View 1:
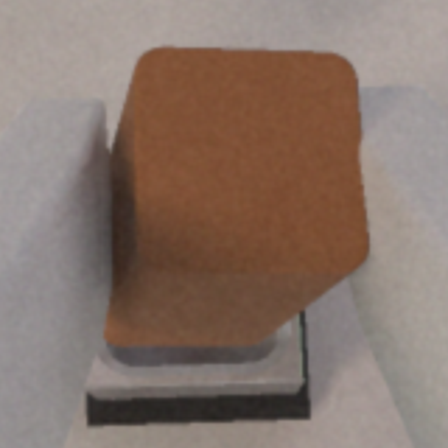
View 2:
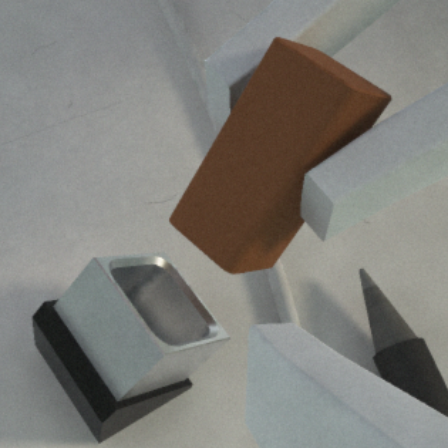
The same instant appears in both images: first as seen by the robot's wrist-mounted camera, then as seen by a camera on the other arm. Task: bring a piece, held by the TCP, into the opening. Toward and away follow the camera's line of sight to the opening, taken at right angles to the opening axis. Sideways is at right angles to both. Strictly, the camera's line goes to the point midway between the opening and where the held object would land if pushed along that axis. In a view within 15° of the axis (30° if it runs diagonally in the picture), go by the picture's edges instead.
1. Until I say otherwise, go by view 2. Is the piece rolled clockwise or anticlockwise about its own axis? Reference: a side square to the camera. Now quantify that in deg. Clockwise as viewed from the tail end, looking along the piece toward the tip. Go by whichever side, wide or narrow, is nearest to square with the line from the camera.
clockwise, 24°
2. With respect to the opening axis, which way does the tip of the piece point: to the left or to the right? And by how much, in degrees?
right, 11°
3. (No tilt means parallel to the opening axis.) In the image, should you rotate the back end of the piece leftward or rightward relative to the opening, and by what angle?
Rightward, 11°
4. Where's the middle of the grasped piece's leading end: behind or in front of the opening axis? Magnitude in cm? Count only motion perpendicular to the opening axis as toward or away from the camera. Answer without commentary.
behind, 0.1 cm
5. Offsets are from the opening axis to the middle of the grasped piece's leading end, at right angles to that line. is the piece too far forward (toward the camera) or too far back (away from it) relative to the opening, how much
too far back, 1 mm
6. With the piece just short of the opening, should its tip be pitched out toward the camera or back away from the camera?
Back away from the camera
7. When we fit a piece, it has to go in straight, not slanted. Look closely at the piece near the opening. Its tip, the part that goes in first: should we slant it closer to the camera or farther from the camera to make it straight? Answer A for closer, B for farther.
B
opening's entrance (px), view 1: (190, 275)
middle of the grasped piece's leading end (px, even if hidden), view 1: (183, 260)
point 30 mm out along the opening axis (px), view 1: (181, 234)
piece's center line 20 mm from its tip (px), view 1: (207, 223)
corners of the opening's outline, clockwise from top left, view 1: (102, 194), (273, 187), (281, 360), (103, 366)
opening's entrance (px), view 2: (165, 298)
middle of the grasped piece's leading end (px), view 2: (220, 244)
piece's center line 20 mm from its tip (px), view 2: (265, 174)
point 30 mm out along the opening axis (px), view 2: (241, 218)
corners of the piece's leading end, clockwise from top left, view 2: (165, 220), (213, 217), (273, 267), (229, 275)
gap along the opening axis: 2.1 cm
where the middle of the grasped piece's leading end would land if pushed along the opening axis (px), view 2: (168, 298)
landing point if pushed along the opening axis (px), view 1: (189, 286)
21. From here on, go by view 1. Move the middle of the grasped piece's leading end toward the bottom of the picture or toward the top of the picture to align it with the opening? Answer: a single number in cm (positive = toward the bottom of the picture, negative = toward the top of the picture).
-0.2
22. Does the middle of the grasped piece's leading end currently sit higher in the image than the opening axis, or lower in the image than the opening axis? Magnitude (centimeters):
lower, 0.2 cm
